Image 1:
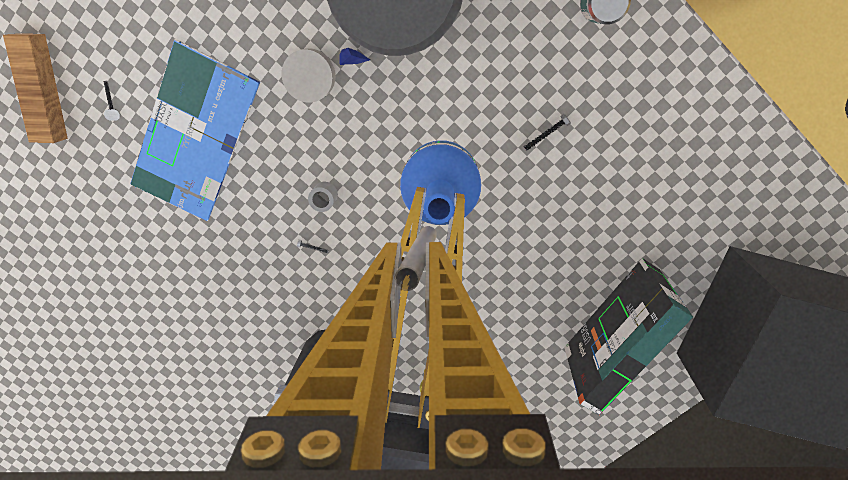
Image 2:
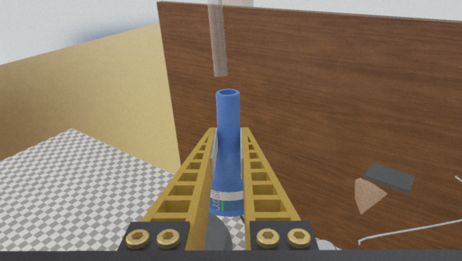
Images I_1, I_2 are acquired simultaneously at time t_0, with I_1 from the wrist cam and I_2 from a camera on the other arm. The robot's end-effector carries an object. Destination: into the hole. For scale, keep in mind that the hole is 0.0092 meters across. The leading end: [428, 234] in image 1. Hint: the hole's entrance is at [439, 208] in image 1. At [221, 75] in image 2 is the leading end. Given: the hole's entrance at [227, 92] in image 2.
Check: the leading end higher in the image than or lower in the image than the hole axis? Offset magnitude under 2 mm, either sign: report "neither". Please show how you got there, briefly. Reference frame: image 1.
Leading end at [428, 234], hole at [439, 208]
Gap along the axis ≈ 11.3 mm
Pushed straight in, it lands at [429, 226]
Its miss has a component of 18.1 px down in the image
Scale that way ≈ 2.33 px/mm
Offset = 18.1 / 2.33 = 7.8 mm
Final answer: lower
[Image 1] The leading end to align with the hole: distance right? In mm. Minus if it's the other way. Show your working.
Leading end at [428, 234], hole at [439, 208]
Gap along the axis ≈ 11.3 mm
Pushed straight in, it lands at [429, 226]
Its miss has a component of 9.8 px left
Scale that way ≈ 2.41 px/mm
Offset = 9.8 / 2.41 = 4.1 mm
Final answer: 4.1
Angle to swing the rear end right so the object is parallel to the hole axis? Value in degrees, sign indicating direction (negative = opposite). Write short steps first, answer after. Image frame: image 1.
Leading end at [428, 234]
50 mm back along its center line: [416, 259]
If it were straight, that would be at [422, 277]
The difference has a component of 6.8 px left
At about 3.17 px/mm, that's 6.8 / 3.17 = 2.1 mm
Its rear end leans asin(2.1 / 50) = 2° that way, so its leading end points right
Final answer: 2
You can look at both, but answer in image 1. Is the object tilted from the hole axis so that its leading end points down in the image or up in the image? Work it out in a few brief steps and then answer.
Leading end at [428, 234]
50 mm back along its center line: [416, 259]
If it were straight, that would be at [422, 277]
The difference has a component of 18.0 px up in the image
At about 2.99 px/mm, that's 18.0 / 2.99 = 6.0 mm
Its rear end leans asin(6.0 / 50) = 7° that way, so its leading end points down in the image
Final answer: down
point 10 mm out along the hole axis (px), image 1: [438, 214]
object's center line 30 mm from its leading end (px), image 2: [215, 12]
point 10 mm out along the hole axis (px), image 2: [227, 74]
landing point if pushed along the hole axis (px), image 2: [221, 97]
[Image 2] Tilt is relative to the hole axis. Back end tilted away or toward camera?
away
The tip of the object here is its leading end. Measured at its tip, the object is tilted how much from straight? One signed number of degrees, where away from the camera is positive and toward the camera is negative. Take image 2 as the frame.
-7°
